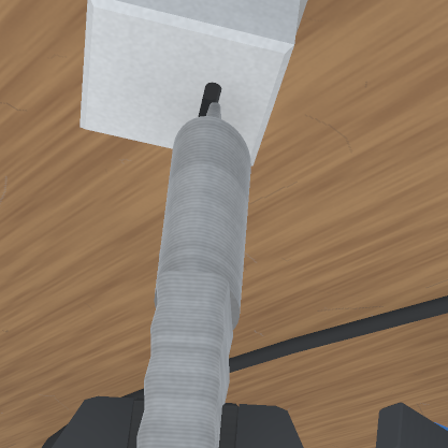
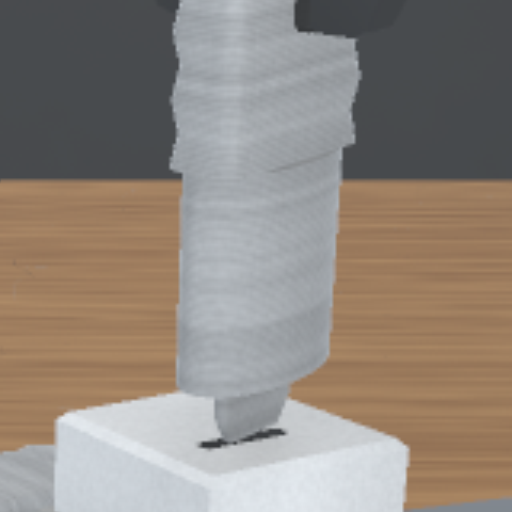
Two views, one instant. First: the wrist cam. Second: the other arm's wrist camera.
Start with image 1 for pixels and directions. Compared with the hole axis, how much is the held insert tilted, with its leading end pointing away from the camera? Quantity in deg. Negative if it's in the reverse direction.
-4
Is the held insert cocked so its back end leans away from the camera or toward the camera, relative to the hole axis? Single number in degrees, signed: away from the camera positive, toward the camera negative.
4
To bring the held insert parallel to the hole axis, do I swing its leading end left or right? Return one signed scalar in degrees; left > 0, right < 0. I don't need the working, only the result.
-4
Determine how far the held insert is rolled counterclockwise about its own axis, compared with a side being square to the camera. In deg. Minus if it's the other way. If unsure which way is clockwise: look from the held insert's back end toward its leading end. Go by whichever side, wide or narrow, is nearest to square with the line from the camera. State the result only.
6
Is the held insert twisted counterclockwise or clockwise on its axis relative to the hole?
Counterclockwise
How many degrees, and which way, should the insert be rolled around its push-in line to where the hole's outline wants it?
12° clockwise.
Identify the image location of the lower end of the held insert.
[216, 120]
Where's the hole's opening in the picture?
[208, 110]
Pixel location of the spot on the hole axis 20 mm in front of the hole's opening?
[187, 219]
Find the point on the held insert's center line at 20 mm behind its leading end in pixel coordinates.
[204, 238]
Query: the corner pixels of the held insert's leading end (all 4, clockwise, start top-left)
[209, 102], [220, 103], [222, 137], [212, 136]
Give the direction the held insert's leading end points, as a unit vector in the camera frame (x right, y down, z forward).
[0.05, -0.90, 0.44]
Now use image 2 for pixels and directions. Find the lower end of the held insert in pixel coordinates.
[250, 430]
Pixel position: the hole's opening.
[242, 438]
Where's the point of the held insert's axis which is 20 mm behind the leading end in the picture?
[259, 254]
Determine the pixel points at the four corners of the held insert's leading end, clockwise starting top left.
[220, 439], [268, 418], [279, 421], [231, 443]
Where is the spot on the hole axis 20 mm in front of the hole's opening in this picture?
[253, 260]
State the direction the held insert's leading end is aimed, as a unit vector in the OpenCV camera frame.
[0.05, 0.92, 0.40]
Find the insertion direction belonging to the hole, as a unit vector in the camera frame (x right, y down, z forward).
[0.01, 0.95, 0.31]
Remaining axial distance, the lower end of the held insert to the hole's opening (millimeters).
1.4 mm
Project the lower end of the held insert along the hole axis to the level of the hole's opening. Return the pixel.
[249, 442]
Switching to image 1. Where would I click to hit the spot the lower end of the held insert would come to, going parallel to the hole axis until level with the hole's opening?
[217, 113]
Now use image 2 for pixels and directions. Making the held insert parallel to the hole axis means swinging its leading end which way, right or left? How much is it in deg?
1° left
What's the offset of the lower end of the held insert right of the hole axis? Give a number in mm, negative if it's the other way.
0.8
